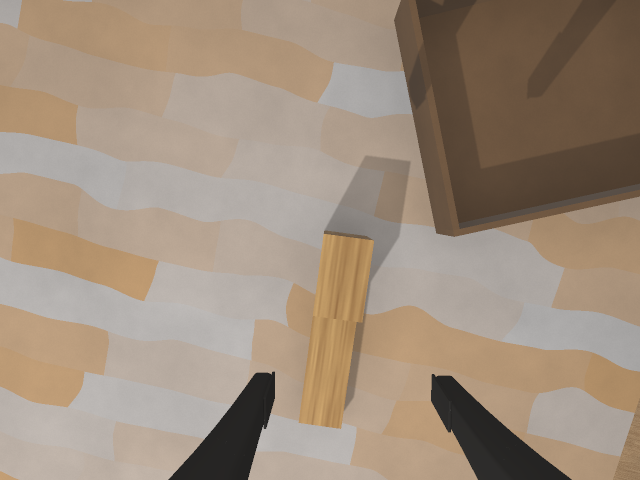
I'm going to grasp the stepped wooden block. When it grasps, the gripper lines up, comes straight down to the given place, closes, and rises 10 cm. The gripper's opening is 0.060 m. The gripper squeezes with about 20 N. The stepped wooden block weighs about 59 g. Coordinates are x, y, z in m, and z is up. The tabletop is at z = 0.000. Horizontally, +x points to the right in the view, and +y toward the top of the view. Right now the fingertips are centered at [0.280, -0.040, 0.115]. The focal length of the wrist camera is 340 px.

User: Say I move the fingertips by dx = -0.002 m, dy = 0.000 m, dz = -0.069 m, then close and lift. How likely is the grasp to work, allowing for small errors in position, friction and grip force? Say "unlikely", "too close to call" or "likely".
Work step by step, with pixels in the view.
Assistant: Open fingertips: [289, 326] and [391, 327]
Their height above the table: 0.046 m
Way in: clear.
Between the pads: nothing. They close 0.005 m short of it.
Answer: unlikely

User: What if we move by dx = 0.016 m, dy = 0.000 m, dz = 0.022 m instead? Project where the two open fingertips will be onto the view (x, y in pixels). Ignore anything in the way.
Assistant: [312, 418] and [500, 422]

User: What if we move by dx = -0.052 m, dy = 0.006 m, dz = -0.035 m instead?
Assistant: [180, 336] and [302, 338]

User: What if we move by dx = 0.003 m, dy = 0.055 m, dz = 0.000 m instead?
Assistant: [280, 243] and [442, 244]

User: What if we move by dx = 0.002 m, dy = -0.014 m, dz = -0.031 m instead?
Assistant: [290, 379] and [415, 381]
